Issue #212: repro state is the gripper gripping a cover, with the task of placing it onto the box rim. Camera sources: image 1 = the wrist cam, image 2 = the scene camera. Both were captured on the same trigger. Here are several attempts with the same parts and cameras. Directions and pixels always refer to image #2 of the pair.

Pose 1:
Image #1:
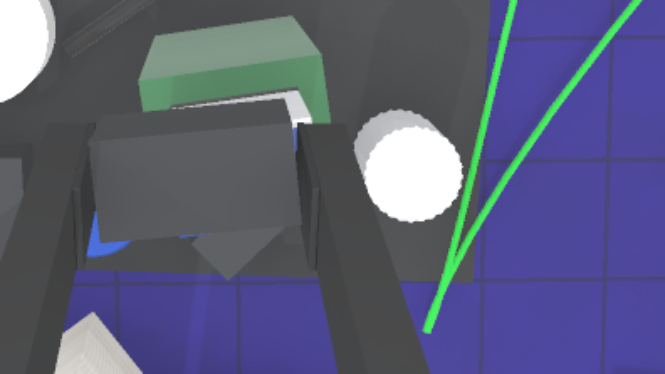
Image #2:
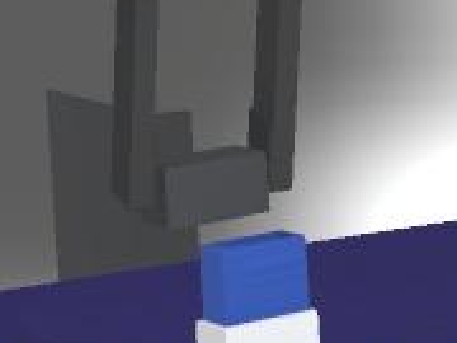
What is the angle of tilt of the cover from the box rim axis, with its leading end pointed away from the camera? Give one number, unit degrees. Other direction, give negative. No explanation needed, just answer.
1
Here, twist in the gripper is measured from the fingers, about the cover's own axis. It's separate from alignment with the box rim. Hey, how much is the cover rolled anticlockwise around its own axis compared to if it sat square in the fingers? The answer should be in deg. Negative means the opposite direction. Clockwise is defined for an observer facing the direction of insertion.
6
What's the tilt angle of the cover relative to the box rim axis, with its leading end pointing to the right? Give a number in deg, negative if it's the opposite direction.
1
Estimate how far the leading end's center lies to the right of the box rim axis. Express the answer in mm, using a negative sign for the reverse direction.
-14
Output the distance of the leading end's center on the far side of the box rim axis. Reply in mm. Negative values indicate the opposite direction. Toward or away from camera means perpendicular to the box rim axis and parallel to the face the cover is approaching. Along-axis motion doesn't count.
6
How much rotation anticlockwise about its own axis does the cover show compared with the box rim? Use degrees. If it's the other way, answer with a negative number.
-3
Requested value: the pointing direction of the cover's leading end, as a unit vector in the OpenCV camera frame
[0.08, 0.99, 0.07]

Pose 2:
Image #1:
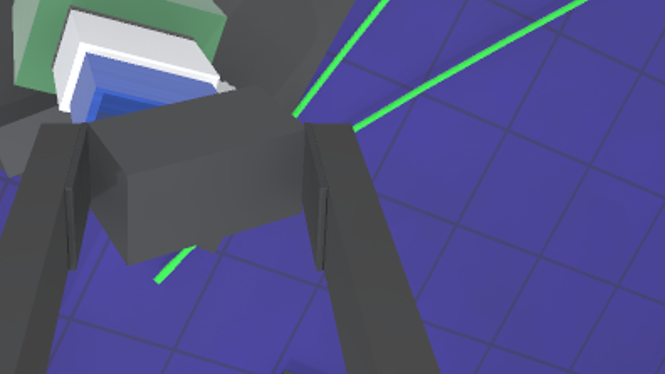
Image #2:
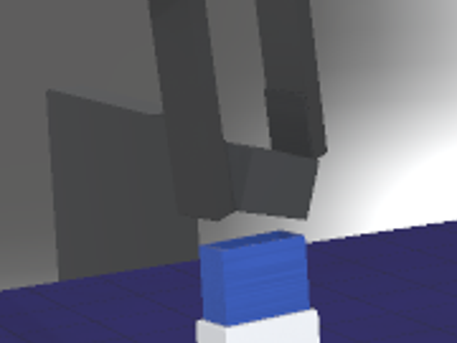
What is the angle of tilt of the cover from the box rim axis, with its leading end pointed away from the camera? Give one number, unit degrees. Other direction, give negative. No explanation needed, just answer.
-7
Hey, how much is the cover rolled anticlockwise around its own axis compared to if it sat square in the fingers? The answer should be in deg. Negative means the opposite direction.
-2
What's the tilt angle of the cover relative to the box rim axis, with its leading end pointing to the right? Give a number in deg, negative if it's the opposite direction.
-16
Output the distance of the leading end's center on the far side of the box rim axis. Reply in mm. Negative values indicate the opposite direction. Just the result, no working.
2
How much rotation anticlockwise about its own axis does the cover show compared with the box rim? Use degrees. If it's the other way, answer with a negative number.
20
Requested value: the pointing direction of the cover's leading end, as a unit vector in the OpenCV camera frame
[-0.21, 0.98, -0.06]

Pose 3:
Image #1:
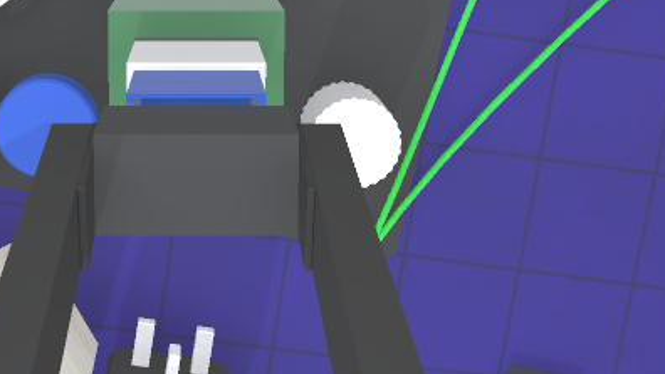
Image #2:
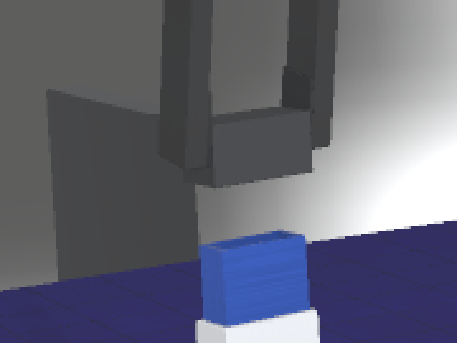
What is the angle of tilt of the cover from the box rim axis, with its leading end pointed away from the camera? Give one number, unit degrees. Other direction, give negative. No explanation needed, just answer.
0
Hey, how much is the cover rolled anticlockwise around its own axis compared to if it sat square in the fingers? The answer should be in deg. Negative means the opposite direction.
0
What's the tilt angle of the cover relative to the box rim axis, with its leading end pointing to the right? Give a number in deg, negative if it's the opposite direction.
0
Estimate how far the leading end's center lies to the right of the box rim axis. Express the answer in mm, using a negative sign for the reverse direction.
0
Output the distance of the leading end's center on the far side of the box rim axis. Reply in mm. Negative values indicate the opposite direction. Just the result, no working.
0
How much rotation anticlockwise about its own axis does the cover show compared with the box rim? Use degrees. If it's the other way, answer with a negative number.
0
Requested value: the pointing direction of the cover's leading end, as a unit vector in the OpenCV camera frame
[0.06, 1.00, 0.05]

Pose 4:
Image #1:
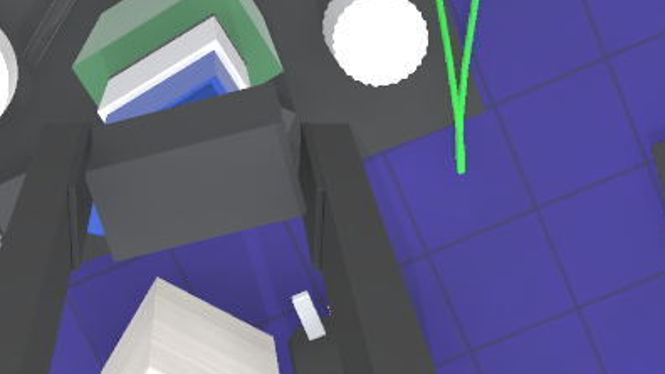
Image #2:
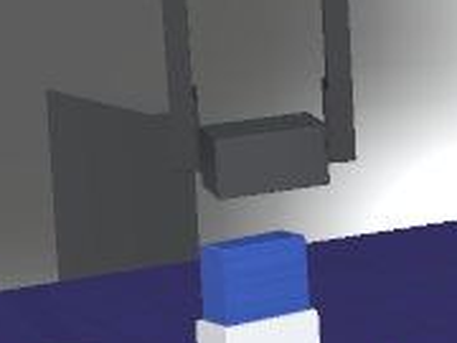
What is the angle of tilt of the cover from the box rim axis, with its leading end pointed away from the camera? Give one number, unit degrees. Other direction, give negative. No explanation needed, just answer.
6
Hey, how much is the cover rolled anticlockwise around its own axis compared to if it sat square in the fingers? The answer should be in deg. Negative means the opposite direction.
16
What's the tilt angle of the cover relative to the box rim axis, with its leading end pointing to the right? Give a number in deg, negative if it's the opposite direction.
0
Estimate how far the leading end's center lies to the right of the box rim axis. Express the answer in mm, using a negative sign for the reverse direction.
5
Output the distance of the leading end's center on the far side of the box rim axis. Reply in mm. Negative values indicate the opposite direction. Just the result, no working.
4
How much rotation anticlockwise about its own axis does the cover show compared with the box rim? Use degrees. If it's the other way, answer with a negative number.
-17
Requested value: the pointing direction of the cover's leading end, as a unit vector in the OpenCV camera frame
[0.06, 0.98, 0.16]

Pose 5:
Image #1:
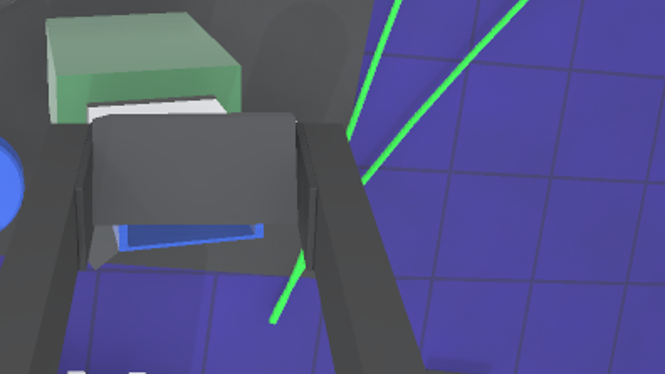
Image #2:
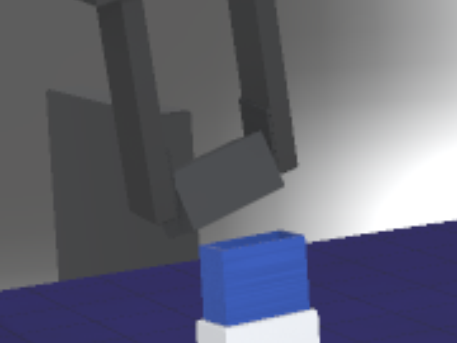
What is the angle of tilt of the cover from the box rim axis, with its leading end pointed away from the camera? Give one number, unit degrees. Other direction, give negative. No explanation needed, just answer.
-5
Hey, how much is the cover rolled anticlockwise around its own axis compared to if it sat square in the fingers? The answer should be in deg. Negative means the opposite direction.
1
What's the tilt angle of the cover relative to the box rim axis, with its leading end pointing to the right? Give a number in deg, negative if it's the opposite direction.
20
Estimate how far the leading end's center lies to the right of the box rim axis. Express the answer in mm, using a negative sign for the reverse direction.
-7
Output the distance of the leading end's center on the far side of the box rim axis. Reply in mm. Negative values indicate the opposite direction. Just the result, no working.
12
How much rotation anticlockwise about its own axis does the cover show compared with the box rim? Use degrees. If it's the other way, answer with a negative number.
-1
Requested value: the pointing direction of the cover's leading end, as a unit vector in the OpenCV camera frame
[0.40, 0.91, -0.03]

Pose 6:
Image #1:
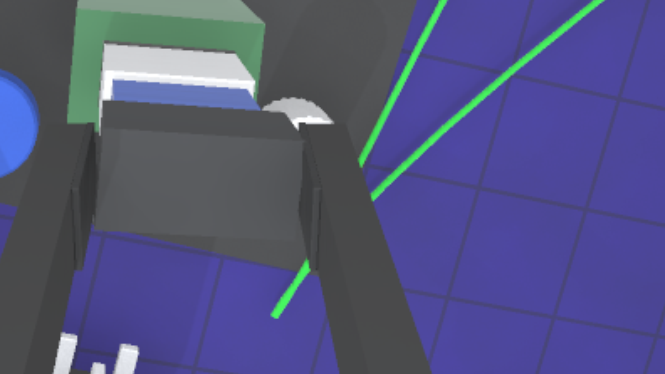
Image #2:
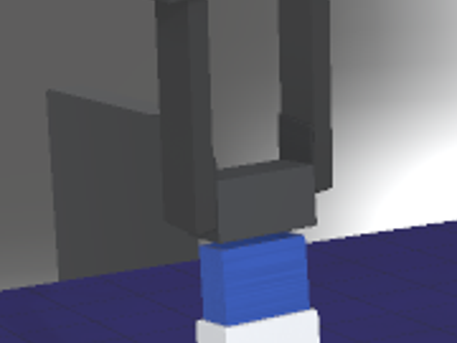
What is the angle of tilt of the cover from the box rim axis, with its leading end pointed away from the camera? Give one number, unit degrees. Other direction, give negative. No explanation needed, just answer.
0
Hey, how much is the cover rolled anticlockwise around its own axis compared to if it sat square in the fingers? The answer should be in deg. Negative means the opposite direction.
-6
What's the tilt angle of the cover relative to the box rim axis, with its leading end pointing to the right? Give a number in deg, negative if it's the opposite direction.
0
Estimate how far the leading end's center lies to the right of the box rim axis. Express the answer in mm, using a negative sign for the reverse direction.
0
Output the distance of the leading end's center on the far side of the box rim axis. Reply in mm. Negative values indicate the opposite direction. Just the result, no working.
0
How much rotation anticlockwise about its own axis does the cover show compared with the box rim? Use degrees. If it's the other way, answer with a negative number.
0
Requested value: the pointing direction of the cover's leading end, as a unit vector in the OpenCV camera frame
[0.06, 1.00, 0.05]
